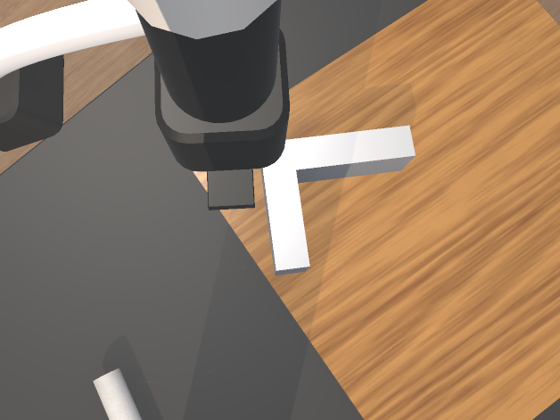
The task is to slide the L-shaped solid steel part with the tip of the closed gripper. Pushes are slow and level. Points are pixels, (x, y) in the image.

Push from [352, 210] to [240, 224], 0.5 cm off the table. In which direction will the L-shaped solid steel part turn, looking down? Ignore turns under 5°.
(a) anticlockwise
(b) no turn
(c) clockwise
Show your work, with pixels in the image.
In the image, it goes mostly left.
The center of mass is at [315, 182]. Projected to the push's height, it's at [313, 187].
The push's line passes below the center of mass.
Pushing left, below the center of mass, turns it clockwise.
Answer: c
